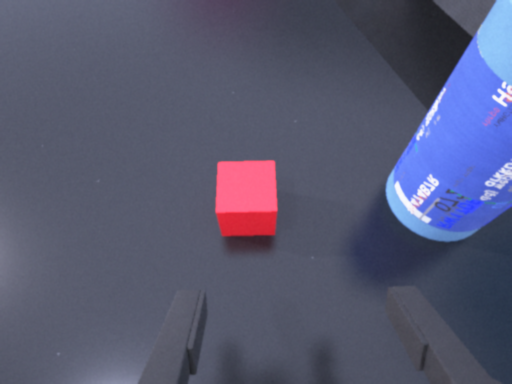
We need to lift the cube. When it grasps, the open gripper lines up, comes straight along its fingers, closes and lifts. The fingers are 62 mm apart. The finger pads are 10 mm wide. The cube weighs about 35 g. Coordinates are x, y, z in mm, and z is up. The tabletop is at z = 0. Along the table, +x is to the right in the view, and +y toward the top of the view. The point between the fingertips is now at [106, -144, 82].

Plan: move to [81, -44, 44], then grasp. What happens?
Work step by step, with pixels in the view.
Open fingertips: [185, 141] and [290, 139]
Their height above the table: 44 mm
Way in: clear.
Between the pads: nothing. They close 8 mm to the side of it.
Answer: The fingers miss it, and close on air.

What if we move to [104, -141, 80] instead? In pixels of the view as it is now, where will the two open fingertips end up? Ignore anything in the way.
[200, 293] and [375, 290]

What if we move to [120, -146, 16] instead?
[251, 331] and [372, 329]
